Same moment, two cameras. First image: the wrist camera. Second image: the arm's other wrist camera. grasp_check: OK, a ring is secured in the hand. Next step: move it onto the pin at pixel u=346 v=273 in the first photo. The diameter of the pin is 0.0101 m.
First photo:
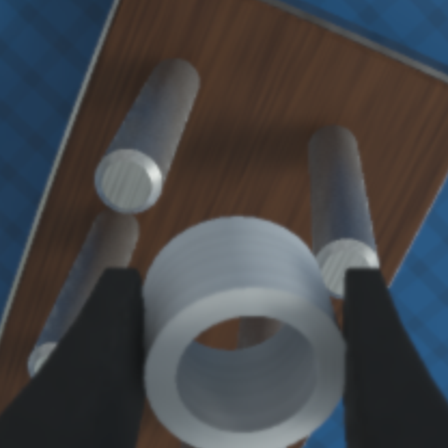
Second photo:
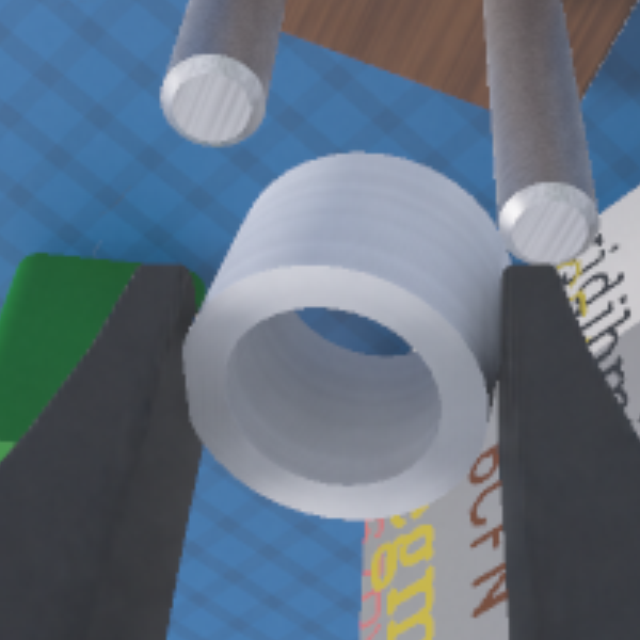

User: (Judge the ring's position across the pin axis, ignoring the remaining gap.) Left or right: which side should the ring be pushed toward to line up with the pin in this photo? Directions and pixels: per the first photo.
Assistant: right

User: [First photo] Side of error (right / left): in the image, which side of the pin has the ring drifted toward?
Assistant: Left

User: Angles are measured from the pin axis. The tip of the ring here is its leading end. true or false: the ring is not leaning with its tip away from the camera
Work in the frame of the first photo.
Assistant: true

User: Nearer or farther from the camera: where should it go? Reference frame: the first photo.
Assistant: farther

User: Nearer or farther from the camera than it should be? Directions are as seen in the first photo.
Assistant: nearer

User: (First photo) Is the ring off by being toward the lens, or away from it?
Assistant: Toward the lens, 5.4 mm.

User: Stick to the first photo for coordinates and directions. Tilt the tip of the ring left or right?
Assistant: Right

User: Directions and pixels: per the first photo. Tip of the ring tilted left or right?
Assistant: Left

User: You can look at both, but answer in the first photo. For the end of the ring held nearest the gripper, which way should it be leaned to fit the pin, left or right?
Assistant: left
